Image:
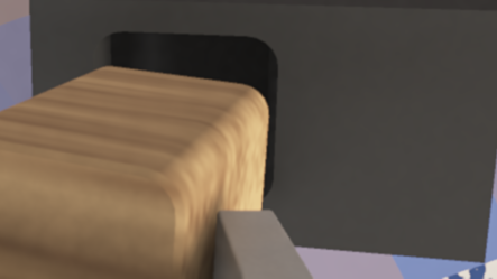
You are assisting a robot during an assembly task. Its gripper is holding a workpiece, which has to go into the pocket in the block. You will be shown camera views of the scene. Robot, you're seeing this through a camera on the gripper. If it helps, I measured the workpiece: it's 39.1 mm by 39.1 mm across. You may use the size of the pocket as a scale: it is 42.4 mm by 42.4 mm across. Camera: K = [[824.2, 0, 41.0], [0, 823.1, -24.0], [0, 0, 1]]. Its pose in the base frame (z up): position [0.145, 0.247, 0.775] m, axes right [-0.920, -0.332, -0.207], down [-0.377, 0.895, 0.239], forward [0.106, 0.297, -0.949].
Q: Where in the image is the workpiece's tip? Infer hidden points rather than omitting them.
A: (169, 165)

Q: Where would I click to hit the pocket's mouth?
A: (182, 119)

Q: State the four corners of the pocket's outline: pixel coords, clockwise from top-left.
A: (92, 30), (279, 37), (272, 207), (95, 193)

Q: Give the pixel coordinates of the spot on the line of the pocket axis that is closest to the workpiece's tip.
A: (178, 161)

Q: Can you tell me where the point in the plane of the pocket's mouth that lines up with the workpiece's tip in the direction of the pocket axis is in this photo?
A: (175, 122)

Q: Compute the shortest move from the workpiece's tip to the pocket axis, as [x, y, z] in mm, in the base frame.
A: [-1.3, -1.6, 0.0]

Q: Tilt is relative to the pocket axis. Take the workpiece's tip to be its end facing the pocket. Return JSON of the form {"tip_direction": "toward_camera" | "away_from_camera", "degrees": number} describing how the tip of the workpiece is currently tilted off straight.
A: {"tip_direction": "away_from_camera", "degrees": 9}

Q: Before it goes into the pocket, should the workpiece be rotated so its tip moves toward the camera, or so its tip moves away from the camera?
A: It should be rotated so its tip moves toward the camera.

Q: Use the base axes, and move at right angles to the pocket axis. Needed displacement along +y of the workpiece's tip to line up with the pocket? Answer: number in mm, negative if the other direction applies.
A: -1.6

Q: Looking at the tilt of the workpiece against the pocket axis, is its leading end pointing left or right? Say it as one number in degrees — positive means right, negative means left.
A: 13

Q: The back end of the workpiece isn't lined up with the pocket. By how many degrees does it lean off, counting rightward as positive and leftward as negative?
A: -13°

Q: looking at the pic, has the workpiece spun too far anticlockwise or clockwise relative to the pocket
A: clockwise

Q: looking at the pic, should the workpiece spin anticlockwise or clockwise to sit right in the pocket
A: anticlockwise

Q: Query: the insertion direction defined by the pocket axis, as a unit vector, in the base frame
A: [0.00, 0.00, -1.00]

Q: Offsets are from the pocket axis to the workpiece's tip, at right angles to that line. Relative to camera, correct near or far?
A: Near

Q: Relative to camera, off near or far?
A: Far
